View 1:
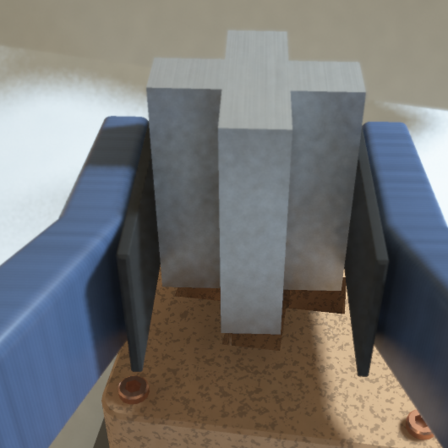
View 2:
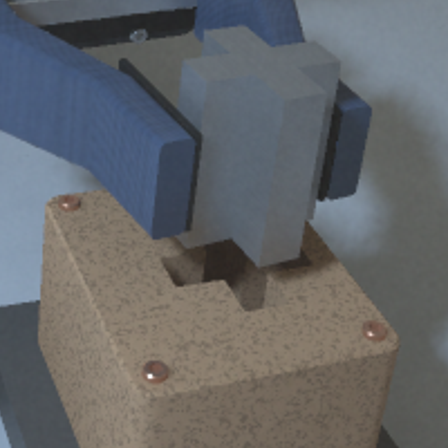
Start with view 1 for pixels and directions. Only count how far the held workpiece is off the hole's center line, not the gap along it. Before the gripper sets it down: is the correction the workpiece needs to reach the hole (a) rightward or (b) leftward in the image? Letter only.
a
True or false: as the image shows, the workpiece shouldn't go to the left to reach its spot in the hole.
True
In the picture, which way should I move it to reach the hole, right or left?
right
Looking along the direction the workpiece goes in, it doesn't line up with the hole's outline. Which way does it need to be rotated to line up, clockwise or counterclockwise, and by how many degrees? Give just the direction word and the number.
clockwise 7
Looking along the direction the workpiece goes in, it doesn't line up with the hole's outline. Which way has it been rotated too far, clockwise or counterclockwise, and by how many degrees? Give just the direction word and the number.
counterclockwise 7
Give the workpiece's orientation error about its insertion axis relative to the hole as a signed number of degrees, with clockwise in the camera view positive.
-7°
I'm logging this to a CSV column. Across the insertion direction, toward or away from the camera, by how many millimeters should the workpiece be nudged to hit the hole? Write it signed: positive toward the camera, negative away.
-4.2
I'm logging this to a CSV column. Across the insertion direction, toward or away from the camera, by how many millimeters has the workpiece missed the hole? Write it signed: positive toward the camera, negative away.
4.2
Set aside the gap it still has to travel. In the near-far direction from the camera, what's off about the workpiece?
It's too near the camera.
